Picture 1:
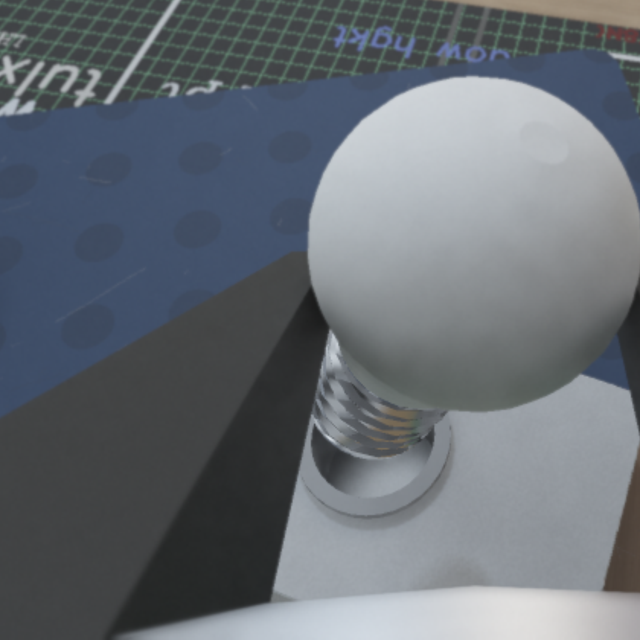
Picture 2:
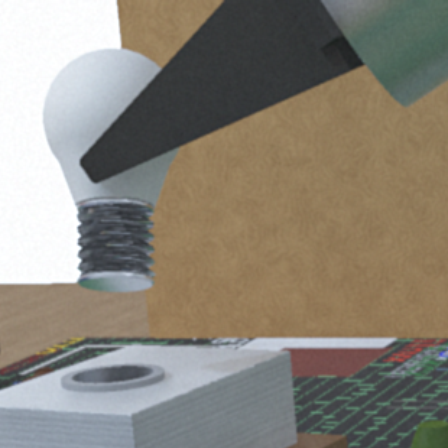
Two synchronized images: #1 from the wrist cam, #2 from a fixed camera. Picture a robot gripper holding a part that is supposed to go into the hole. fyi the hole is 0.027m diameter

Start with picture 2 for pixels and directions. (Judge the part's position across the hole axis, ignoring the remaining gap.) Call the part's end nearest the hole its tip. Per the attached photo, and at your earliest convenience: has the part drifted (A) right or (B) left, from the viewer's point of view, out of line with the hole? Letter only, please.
A
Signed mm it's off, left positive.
-4.1 mm
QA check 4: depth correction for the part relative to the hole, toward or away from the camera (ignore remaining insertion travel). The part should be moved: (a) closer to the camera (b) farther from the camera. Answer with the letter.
a
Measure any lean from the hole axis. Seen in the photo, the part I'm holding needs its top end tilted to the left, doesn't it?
Yes
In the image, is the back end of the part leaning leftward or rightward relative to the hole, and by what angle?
Rightward, 5°
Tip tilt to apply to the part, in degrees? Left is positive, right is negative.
-5°
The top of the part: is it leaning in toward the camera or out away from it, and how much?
Out away from the camera, 20 degrees
